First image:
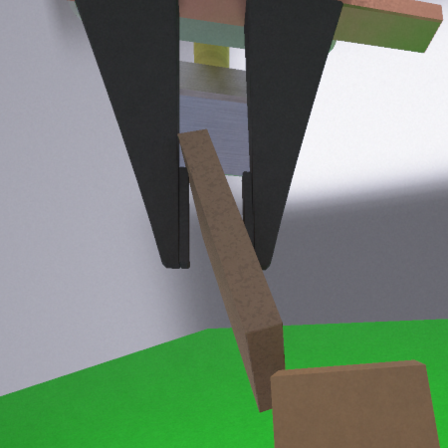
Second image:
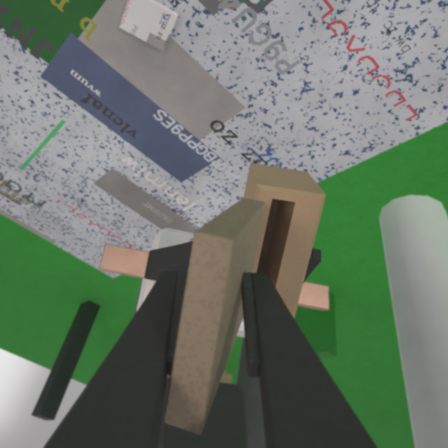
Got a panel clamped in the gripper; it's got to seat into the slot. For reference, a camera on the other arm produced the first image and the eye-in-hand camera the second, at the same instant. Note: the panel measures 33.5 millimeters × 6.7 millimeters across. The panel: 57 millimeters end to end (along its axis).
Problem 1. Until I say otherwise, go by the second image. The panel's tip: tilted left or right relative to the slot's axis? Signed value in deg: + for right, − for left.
9
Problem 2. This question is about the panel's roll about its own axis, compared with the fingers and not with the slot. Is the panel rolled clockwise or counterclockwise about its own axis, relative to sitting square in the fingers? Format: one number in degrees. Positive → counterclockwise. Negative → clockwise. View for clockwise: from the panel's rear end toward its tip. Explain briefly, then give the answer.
Across its tip, its midline runs from (234, 250) to (255, 255)
Square in the fingers, that would run from (234, 251) to (255, 253)
So it's rolled about 9° clockwise
So: -9
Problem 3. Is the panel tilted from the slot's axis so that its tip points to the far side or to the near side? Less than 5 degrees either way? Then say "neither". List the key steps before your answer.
Tip at (245, 252)
50 mm back along its center line: (207, 317)
If it were straight, that would be at (264, 383)
The difference has a component of 64.8 px to the near side
At about 4.57 px/mm, that's 64.8 / 4.57 = 14.2 mm
Its rear end leans asin(14.2 / 50) = 16° that way, so its tip points to the far side
So: Far side
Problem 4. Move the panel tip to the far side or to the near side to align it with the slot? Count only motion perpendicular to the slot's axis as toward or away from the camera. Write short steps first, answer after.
The second image: tip at (245, 252), slot at (273, 248)
The first image: tip at (269, 374), slot at (323, 406)
Let g be the gap along the axis, d the offset away from the second image's camera, and s the offset to the right in the second image
s ≈ -9.0 mm
In the second image it looks -1.0 mm out along the axis: 0.48 g + 0.88 d + 0.06 s = -1.0
In the first image it looks 7.4 mm out along the axis: 0.98 g + 0.18 d - 0.09 s = 7.4
Solving: g = 7.6 mm, d = -4.7 mm
So: Far side
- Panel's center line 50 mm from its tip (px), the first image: (210, 206)
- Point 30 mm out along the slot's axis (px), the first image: (310, 269)
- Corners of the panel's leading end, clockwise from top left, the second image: (243, 197), (264, 201), (246, 307), (226, 302)
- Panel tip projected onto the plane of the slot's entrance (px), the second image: (243, 241)
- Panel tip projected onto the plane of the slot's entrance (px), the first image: (271, 411)
